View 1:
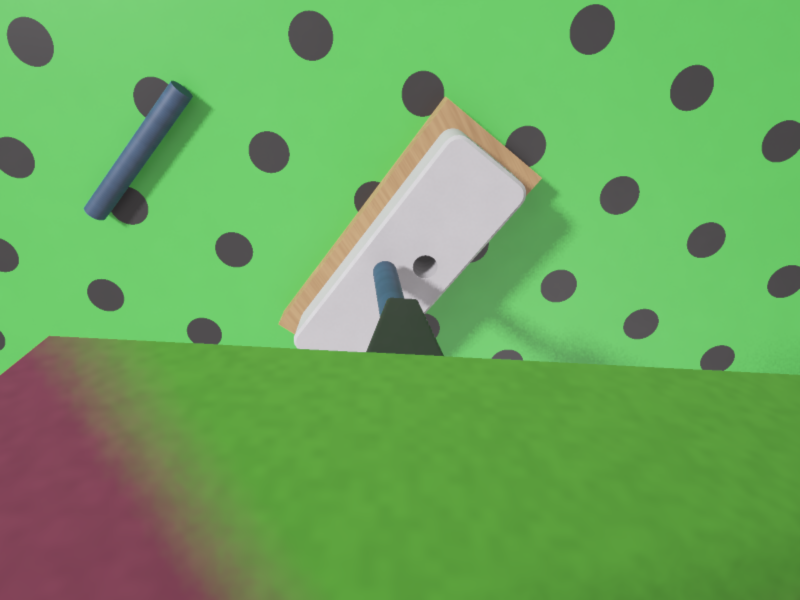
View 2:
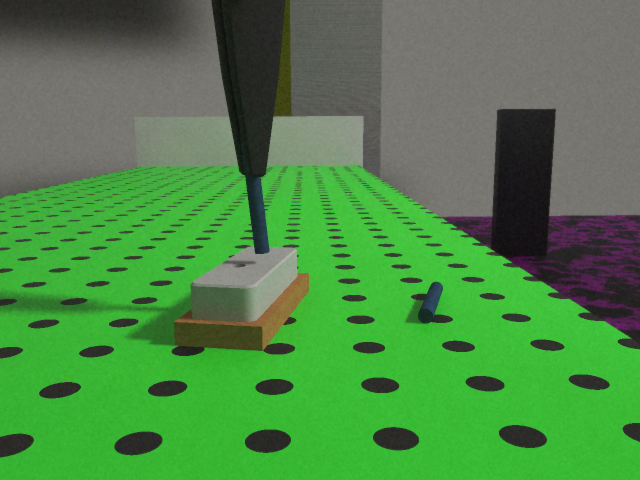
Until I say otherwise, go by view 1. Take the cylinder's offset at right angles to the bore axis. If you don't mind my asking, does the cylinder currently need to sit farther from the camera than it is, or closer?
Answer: farther
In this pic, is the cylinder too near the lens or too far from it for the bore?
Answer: Too near
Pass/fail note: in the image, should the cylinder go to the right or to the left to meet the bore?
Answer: To the right
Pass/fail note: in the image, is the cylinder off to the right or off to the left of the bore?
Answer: Off to the left
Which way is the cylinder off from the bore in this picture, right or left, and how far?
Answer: Left, 12.0 mm
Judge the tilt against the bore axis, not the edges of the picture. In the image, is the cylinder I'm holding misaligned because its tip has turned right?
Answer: No
